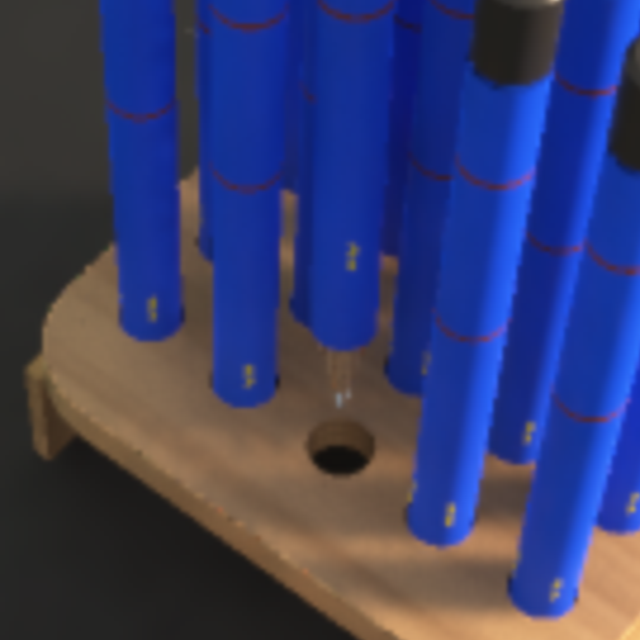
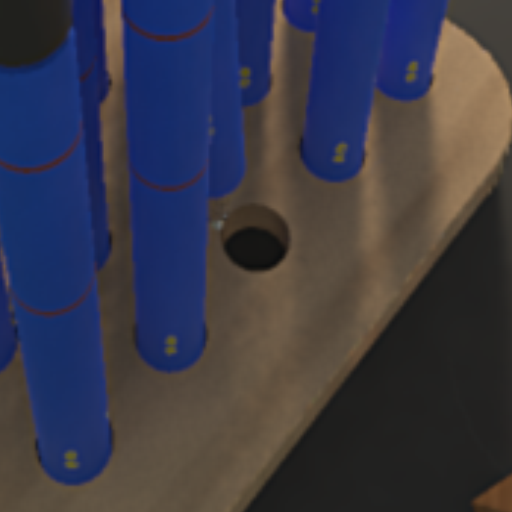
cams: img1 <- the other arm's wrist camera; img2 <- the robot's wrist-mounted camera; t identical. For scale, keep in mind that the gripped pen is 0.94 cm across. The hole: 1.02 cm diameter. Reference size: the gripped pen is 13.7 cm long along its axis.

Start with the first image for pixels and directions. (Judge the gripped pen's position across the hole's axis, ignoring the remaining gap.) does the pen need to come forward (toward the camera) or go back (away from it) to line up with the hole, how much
forward, 5.7 mm
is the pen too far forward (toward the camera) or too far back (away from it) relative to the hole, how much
too far back, 5.7 mm
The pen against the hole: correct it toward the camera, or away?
toward the camera
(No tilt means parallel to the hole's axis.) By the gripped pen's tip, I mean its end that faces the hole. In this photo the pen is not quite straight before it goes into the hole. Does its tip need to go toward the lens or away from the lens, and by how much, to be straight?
Away from the lens, 4°
